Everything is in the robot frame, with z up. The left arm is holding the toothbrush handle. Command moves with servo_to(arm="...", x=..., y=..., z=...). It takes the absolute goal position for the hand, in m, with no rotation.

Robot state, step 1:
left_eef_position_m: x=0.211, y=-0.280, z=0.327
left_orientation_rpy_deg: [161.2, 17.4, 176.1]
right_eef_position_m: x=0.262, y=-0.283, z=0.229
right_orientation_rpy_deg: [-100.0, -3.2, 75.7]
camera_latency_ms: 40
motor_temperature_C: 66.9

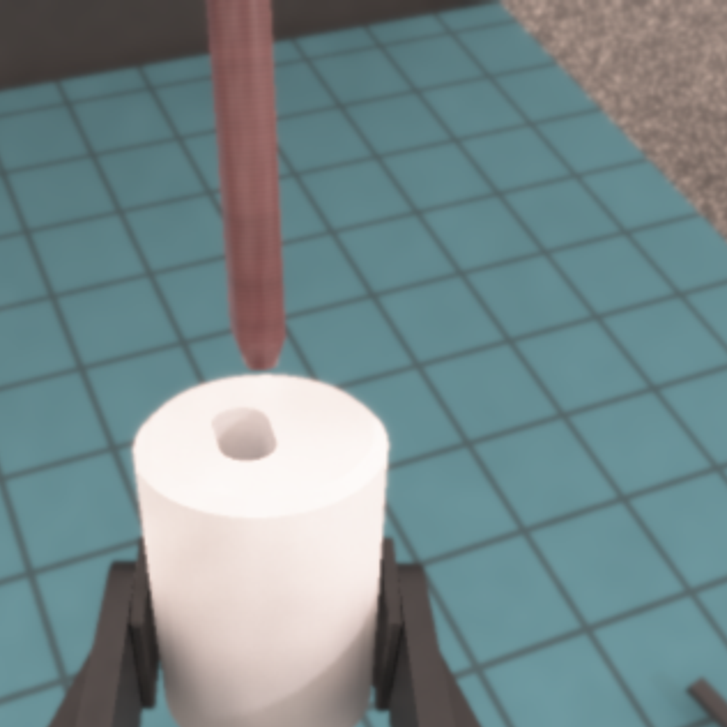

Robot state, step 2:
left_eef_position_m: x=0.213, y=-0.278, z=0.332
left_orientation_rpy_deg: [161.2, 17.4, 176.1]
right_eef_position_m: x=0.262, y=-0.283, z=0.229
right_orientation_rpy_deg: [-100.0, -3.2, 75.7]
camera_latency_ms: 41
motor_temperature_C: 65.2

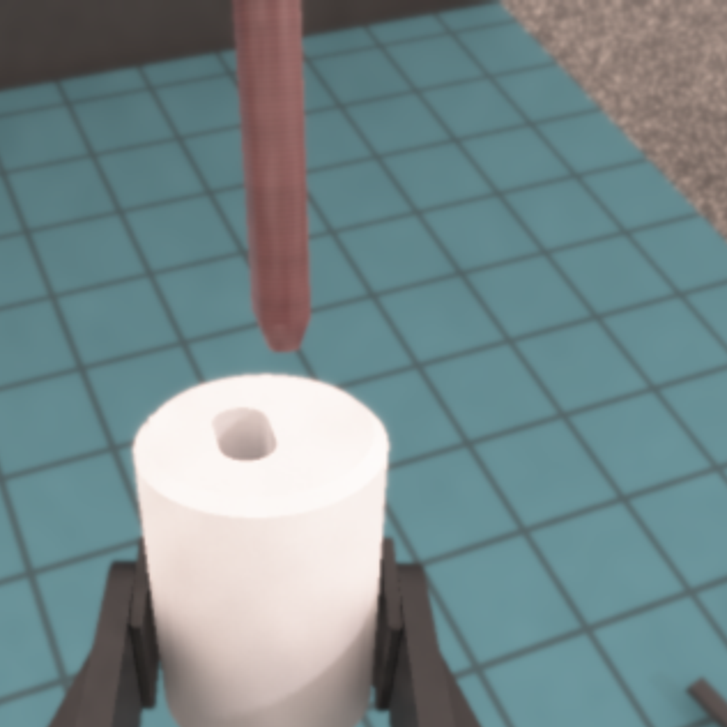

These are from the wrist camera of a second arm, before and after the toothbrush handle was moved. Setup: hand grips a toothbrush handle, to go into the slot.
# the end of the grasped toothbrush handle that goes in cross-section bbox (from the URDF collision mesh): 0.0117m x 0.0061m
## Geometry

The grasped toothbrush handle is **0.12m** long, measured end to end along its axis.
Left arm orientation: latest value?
[161.2, 17.4, 176.1]
